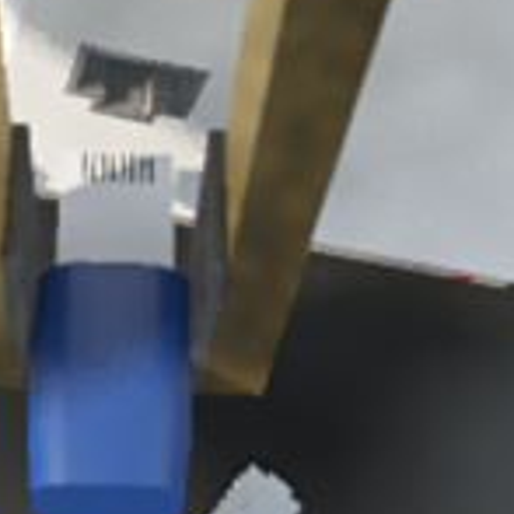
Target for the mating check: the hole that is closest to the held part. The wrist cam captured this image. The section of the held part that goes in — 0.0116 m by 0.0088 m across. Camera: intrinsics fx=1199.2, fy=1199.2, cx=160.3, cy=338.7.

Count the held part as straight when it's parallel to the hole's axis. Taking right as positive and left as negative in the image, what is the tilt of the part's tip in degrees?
-2.3°
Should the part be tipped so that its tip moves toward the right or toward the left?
Its tip should move toward the right.
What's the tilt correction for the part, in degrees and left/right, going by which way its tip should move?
2.3° right
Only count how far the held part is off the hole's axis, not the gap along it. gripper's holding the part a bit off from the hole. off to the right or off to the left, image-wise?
to the left
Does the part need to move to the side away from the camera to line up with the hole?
No
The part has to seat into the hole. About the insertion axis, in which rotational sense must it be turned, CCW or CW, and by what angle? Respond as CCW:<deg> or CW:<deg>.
CW:13.4
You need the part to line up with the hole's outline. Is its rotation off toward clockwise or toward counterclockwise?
It's off toward counterclockwise.
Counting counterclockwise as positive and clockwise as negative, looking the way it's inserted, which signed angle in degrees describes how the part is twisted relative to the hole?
13.4°
